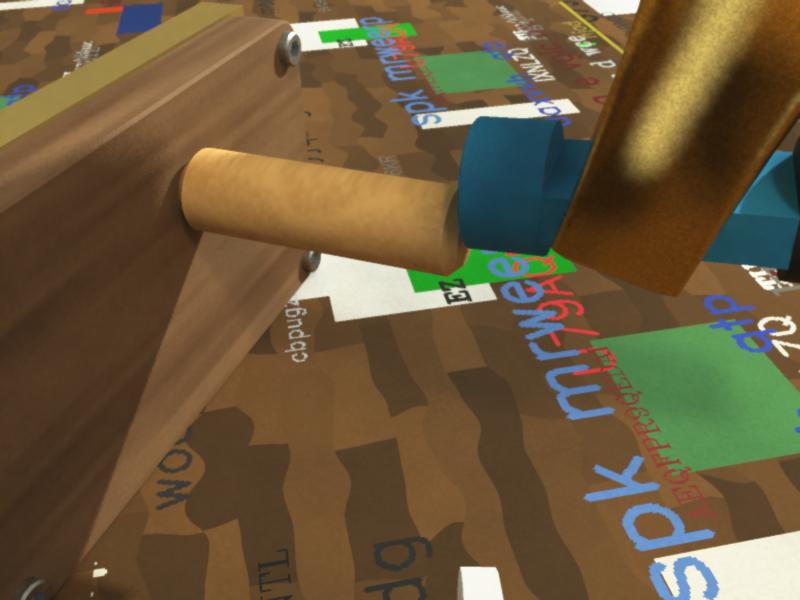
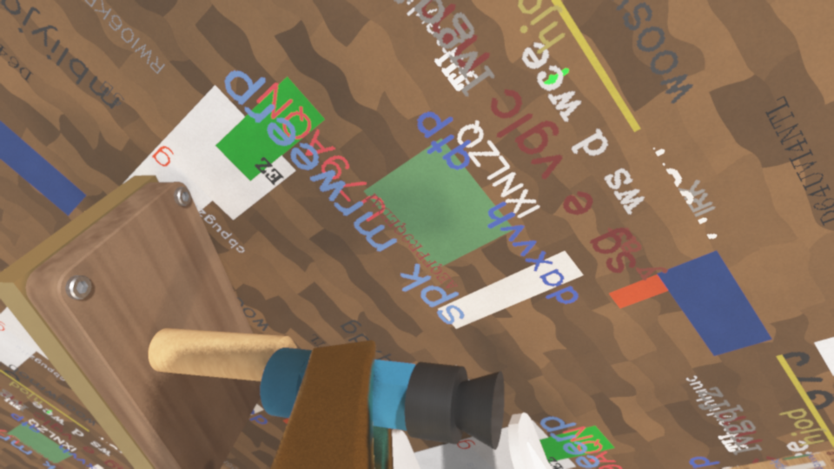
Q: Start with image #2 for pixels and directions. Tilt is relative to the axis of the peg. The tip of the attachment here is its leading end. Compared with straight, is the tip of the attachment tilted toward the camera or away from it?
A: The tip is tilted 3° away from the camera.

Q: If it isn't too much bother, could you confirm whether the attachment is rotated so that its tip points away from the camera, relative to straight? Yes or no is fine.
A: Yes

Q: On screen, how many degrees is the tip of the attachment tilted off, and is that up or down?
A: 2°, up

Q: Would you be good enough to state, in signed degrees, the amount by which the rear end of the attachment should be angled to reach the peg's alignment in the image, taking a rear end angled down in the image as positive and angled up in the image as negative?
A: -2°

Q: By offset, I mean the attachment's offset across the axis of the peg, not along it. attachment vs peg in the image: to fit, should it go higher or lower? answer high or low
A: high

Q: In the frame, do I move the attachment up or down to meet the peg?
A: up

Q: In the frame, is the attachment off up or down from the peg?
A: down

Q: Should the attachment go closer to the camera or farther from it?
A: Farther

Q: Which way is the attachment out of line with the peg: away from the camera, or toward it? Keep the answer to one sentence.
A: It is out of line toward the camera.

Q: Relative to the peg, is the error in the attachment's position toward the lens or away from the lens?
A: Toward the lens
